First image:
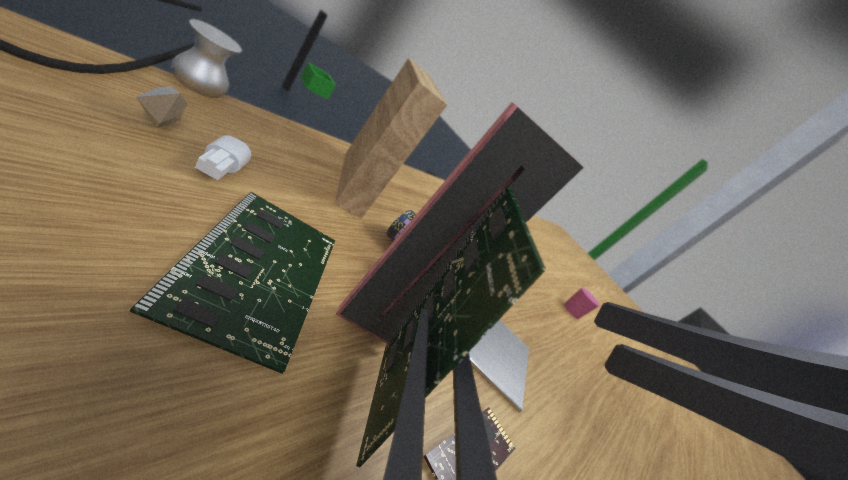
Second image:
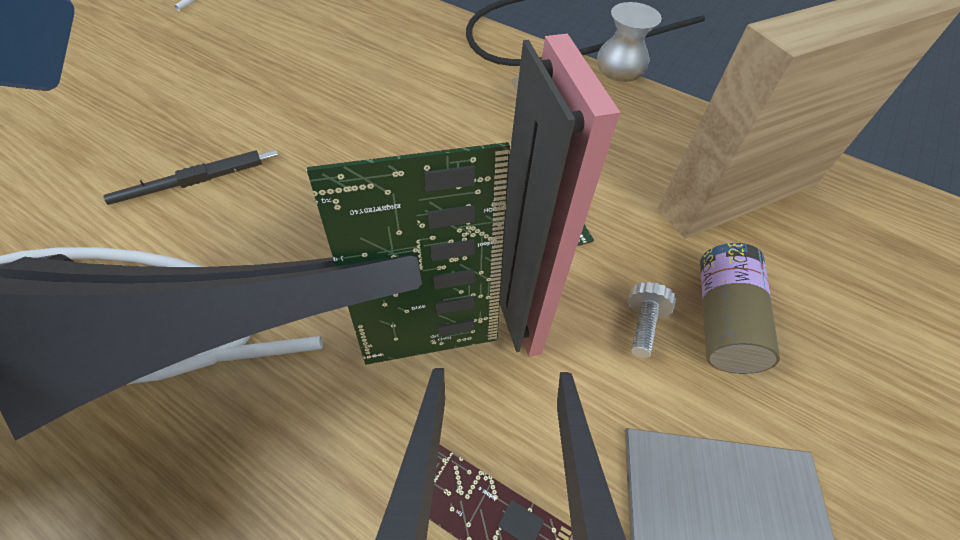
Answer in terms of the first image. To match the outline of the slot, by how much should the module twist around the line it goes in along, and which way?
Clockwise, 7°.

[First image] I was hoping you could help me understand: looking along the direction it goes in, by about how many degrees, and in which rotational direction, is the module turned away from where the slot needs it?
7° counterclockwise

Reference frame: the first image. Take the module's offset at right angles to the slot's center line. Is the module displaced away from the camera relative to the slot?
Yes

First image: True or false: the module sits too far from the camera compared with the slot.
True

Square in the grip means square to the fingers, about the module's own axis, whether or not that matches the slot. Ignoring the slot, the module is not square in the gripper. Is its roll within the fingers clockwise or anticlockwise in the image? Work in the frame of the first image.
Clockwise

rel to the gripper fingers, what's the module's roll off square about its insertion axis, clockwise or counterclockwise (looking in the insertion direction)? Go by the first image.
clockwise

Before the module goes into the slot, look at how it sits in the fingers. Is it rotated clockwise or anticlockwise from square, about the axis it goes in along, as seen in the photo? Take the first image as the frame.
It's rotated clockwise from square.

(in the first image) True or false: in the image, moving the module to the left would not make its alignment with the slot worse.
False

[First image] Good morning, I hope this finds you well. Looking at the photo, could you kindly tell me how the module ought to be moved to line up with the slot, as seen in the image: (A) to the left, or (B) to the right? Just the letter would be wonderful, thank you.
B

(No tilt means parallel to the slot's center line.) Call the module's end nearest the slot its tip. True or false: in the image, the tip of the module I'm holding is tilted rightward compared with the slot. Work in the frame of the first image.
True

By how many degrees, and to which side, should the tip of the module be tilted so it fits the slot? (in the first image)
2° to the left
